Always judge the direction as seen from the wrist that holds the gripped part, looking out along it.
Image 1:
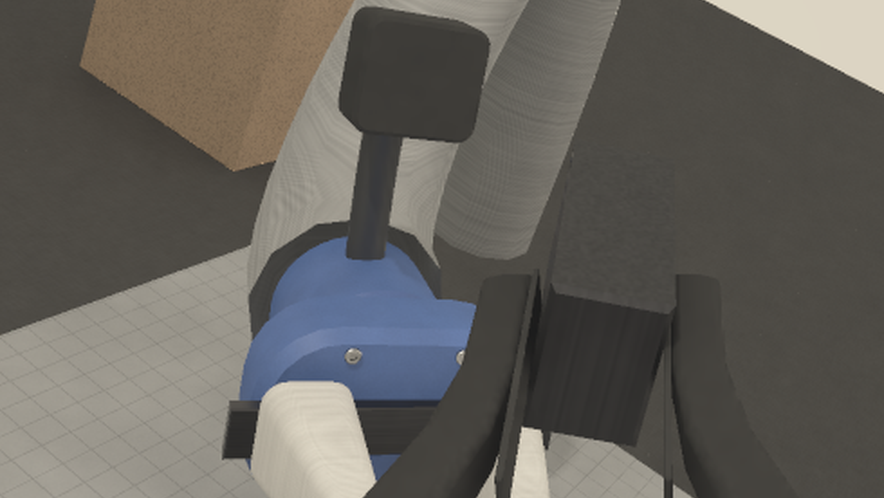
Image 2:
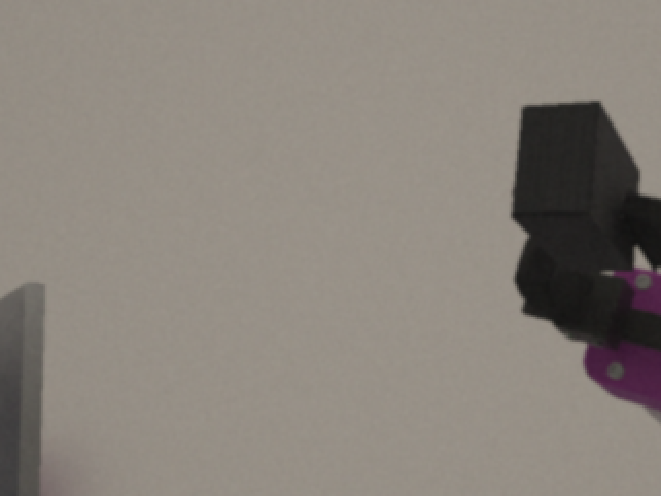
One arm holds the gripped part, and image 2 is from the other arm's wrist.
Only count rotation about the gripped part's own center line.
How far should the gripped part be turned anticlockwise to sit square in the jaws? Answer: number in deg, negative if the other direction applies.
12.9
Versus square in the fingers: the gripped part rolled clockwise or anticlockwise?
Clockwise
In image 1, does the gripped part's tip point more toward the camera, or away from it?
Away
